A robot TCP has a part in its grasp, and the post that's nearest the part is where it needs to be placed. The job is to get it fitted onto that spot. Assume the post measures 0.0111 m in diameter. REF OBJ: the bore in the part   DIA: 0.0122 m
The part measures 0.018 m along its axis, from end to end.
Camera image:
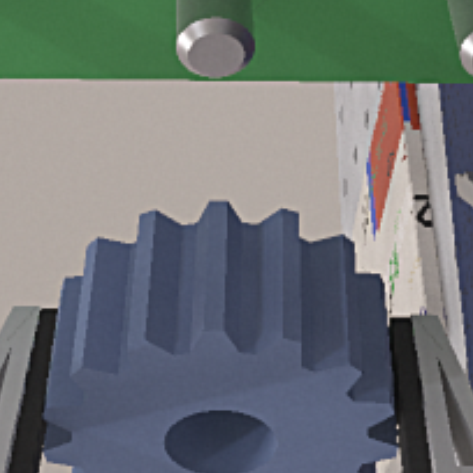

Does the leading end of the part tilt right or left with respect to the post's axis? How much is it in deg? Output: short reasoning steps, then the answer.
Leading end at (224, 314)
10 mm back along its center line: (222, 385)
If it were straight, that would be at (227, 384)
The difference has a component of 4.7 px left
At about 8.97 px/mm, that's 4.7 / 8.97 = 0.5 mm
Its back end leans asin(0.5 / 10) = 3° that way, so its leading end points right
Final answer: Right, 3°

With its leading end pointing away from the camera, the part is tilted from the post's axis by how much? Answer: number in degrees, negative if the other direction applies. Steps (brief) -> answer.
Leading end at (224, 314)
10 mm back along its center line: (222, 385)
If it were straight, that would be at (227, 384)
The difference has a component of 0.2 px away from the camera
At about 5.49 px/mm, that's 0.2 / 5.49 = 0.0 mm
Its back end leans asin(0.0 / 10) = 0° that way
Final answer: 0
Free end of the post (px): (216, 55)
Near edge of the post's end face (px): (215, 33)
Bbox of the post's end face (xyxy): [187, 33, 244, 76]
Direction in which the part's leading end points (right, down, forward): [-0.01, -0.64, 0.77]
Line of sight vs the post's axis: 41°
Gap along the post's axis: 45.6 mm
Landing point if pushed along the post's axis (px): (215, 59)
